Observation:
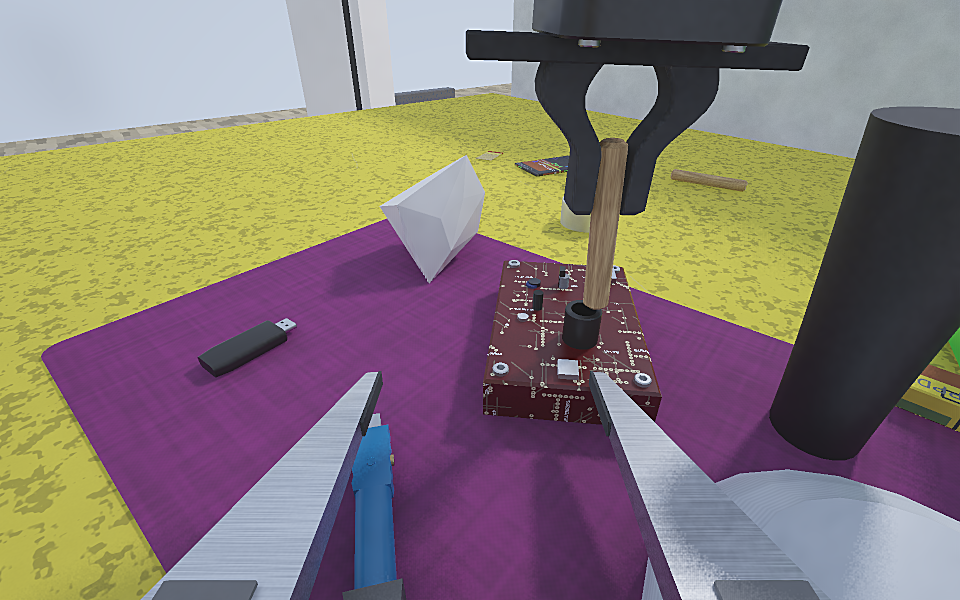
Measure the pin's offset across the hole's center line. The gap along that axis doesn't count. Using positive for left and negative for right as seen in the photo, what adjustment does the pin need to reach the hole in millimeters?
+3.8 mm
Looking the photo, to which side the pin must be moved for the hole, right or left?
Left
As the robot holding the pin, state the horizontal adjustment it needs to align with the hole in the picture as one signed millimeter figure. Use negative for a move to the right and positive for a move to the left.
+3.8 mm
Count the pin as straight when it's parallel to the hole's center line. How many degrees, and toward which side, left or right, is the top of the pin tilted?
2.1 degrees, left
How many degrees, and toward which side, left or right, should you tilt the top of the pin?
2.1 degrees, right
